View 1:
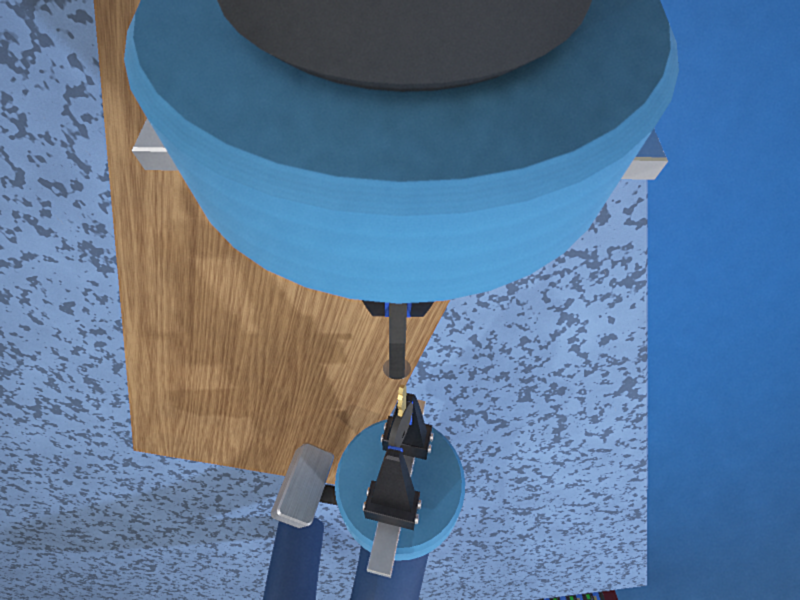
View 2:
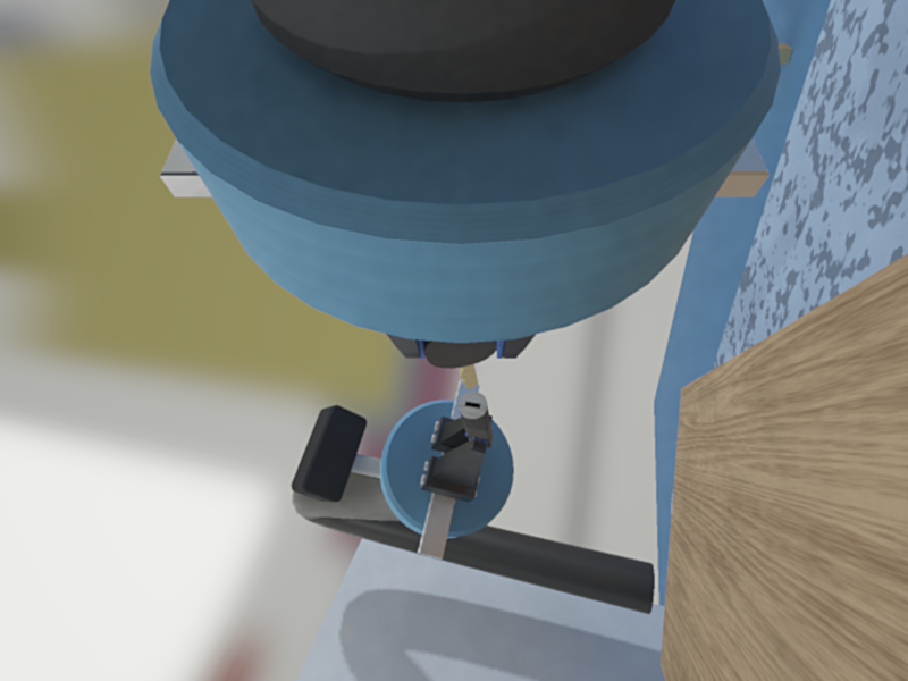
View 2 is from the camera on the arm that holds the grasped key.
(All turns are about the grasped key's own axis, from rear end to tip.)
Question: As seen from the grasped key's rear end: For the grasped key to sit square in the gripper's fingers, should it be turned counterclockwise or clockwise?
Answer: clockwise
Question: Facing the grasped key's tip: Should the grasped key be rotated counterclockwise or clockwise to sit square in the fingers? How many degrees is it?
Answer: counterclockwise, 10°
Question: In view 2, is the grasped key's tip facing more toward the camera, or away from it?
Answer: away
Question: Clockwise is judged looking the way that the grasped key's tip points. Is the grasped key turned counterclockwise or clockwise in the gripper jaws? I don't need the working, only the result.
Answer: counterclockwise
